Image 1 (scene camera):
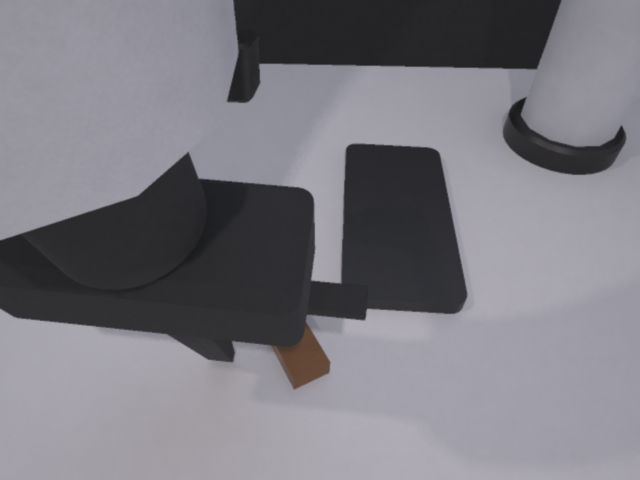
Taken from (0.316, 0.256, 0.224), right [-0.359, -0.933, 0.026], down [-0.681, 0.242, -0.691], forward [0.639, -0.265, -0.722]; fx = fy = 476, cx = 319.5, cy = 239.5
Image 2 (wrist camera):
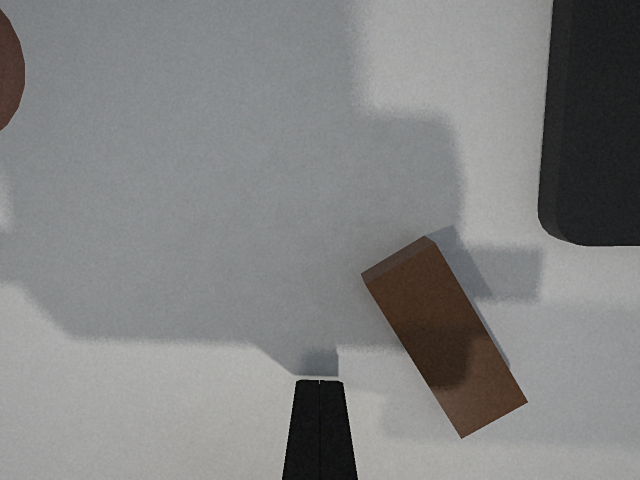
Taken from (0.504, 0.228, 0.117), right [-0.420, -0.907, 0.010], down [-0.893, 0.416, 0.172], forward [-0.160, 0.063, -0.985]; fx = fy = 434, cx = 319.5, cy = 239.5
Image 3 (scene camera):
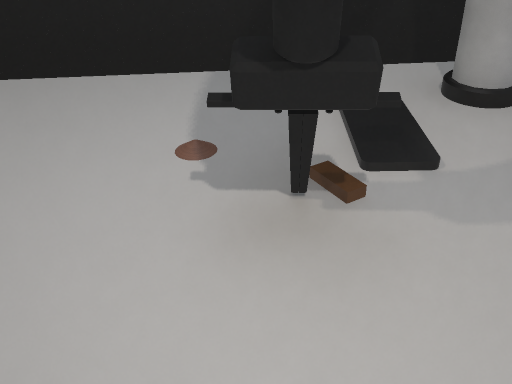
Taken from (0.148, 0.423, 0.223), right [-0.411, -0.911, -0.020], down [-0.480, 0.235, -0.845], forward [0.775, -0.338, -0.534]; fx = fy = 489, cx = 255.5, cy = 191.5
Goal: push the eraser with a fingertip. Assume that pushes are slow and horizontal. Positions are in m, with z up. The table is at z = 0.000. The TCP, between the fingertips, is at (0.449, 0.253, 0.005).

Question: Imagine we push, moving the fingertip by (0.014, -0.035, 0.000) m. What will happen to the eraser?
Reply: It slides, and turns clockwise by about 30° (seen from above).

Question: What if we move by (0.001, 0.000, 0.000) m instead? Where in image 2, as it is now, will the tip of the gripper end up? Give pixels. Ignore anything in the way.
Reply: (317, 381)

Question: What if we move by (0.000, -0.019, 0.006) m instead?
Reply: (387, 367)
